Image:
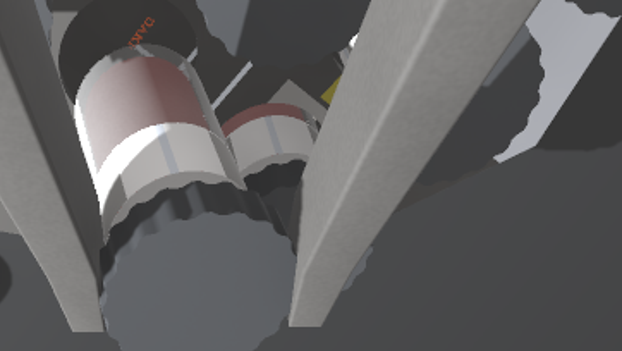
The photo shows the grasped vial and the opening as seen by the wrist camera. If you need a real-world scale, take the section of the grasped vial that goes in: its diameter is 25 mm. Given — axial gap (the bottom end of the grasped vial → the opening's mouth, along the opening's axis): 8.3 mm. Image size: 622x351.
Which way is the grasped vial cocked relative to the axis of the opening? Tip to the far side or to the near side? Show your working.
If it were straight, the grasped vial would be seen about 29° from end-on
It's seen about 31° from end-on
Its tail end leans 31 - 29 = 2° to the far side, so its tip points to the near side
=> near side

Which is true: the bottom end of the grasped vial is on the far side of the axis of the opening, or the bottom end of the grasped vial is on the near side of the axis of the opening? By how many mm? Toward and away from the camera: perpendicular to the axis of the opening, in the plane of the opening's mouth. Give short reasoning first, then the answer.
Tip at (138, 106), opening at (129, 63)
Gap along the axis ≈ 8.3 mm
Pushed straight in, it lands at (135, 84)
Its miss has a component of 21.3 px to the far side
Scale that way ≈ 4.96 px/mm
Offset = 21.3 / 4.96 = 4.3 mm
=> 4.3 mm to the far side

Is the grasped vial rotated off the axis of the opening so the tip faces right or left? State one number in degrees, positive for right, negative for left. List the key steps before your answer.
Tip at (138, 106)
50 mm back along its center line: (194, 273)
If it were straight, that would be at (165, 272)
The difference has a component of 28.6 px right
At about 6.4 px/mm, that's 28.6 / 6.4 = 4.5 mm
Its tail end leans asin(4.5 / 50) = 5° that way, so its tip points left
=> -5

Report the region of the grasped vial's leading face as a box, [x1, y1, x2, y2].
[80, 48, 195, 158]

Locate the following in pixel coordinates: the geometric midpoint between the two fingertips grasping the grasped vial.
(195, 290)

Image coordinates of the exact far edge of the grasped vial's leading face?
(146, 157)

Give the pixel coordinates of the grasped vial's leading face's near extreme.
(130, 49)

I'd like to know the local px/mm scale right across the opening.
5.2

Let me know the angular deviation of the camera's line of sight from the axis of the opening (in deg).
27
